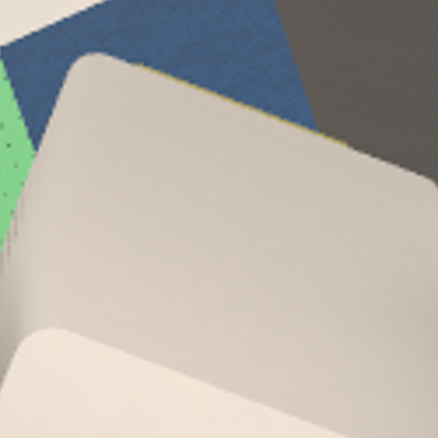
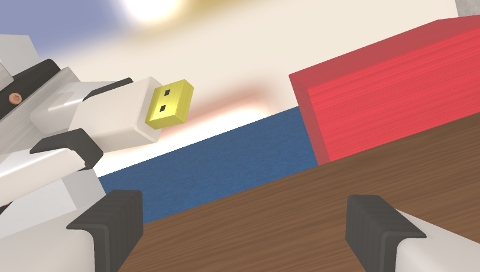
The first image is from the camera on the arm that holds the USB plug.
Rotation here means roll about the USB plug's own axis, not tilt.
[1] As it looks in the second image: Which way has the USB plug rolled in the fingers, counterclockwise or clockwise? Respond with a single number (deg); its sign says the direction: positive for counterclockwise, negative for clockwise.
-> 20.5

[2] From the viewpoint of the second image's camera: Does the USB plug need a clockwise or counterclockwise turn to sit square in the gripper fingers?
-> Clockwise

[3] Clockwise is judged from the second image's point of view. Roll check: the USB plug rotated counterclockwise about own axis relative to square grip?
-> Yes
